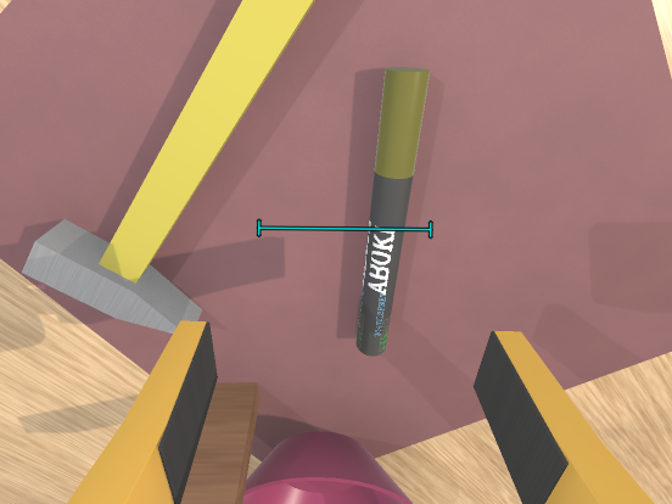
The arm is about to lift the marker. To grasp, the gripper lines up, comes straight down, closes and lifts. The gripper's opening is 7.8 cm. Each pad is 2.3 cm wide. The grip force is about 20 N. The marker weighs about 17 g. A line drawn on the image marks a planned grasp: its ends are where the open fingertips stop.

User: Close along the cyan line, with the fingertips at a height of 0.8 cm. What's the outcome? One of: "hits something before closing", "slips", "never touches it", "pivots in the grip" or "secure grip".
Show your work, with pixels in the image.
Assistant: Open fingertips: (258, 227) and (430, 229)
Way in: clear.
The fingers overlap it by 0.8 cm from their tips.
Width at the pads: 1.5 cm
Once gripped, the pads press on it about 5° from head-on.
Weight: about 17 g
Center of mass: (385, 232), 0.2 cm horizontally from the middle of where it's gripped
The pads can hold that.
Answer: secure grip
